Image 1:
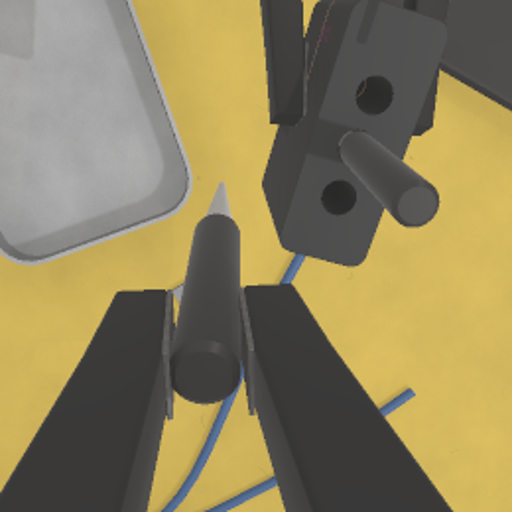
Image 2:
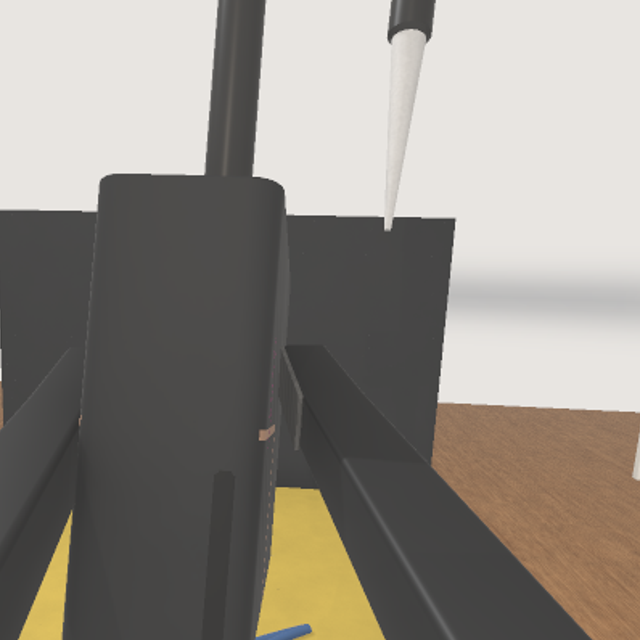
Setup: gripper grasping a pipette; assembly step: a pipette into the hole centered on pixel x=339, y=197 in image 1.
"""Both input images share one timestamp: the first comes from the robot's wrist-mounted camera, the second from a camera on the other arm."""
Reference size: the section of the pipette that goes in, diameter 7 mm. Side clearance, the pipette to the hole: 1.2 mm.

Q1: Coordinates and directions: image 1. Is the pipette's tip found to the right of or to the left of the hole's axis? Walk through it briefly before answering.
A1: Leading end at x=222, y=184, hole at x=339, y=197
Gap along the axis ≈ 9.5 mm
Pushed straight in, it lands at x=221, y=175
Its miss has a component of 118.5 px to the left
Scale that way ≈ 3.81 px/mm
Offset = 118.5 / 3.81 = 31.1 mm
So: left

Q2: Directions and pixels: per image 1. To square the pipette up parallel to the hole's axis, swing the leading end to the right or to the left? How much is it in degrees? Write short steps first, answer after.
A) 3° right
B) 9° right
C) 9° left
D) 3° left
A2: Leading end at x=222, y=184
50 mm back along its center line: x=215, y=251
If it were straight, that would be at x=228, y=249
The difference has a component of 13.1 px to the left
At about 5.52 px/mm, that's 13.1 / 5.52 = 2.4 mm
Its tail end leans asin(2.4 / 50) = 3° that way, so its leading end points to the right
So: D

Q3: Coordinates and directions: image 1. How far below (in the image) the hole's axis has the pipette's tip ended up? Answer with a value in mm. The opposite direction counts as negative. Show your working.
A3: Leading end at x=222, y=184, hole at x=339, y=197
Gap along the axis ≈ 9.5 mm
Pushed straight in, it lands at x=221, y=175
Its miss has a component of 23.3 px toward the top of the picture
Scale that way ≈ 3.8 px/mm
Offset = 23.3 / 3.8 = 6.1 mm
So: -6.1
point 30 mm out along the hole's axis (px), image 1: x=362, y=231
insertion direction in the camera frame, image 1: [-0.04, -0.43, 0.90]
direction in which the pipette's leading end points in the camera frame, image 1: [0.00, -0.44, 0.90]
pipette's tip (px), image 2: x=387, y=229
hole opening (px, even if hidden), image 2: x=231, y=265
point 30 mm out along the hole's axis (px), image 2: x=242, y=124
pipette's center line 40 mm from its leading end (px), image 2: x=408, y=42
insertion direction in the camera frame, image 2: [-0.08, 1.00, -0.03]
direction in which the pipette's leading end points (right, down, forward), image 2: [-0.12, 0.99, -0.04]
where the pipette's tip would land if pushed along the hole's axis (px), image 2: x=384, y=275
